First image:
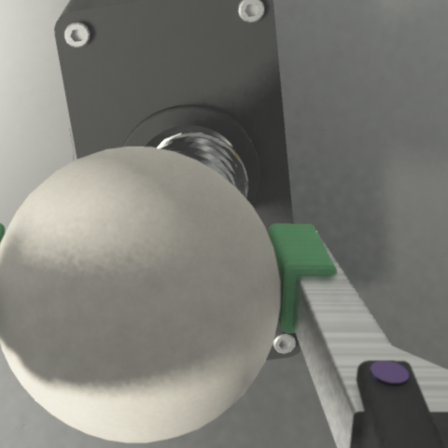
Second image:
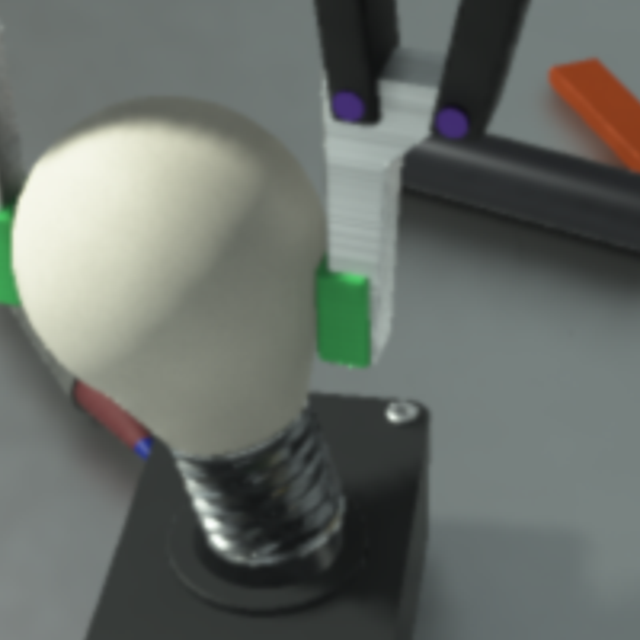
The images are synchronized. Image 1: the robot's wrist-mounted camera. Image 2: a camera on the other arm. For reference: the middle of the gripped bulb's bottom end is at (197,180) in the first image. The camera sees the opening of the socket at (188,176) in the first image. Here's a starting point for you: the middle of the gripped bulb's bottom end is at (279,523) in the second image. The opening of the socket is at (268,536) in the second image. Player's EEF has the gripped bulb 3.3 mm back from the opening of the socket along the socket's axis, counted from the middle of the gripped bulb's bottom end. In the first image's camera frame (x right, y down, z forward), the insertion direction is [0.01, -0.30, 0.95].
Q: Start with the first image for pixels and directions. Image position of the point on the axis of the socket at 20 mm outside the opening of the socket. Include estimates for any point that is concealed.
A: (193,209)
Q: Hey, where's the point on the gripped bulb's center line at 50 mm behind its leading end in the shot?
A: (145,271)
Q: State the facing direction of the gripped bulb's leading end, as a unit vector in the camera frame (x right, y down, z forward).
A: [0.27, -0.26, 0.92]
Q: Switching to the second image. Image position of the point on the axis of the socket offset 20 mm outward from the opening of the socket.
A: (262,453)
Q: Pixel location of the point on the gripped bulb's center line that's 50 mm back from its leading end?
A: (188,289)
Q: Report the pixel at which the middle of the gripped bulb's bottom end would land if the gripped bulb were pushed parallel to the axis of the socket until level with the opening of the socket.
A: (280,537)
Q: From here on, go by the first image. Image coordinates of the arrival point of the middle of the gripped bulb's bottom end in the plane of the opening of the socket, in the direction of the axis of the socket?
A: (196,175)
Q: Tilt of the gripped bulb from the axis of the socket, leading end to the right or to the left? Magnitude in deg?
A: Right, 15°
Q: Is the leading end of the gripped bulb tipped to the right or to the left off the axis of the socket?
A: Right
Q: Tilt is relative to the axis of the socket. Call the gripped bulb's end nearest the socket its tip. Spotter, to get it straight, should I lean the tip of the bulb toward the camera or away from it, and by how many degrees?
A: Toward the camera, 5°
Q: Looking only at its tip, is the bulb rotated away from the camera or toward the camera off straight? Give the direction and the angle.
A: Away from the camera, 5°
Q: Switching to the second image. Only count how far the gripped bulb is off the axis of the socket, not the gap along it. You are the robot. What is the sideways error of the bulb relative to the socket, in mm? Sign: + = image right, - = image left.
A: +2.1 mm
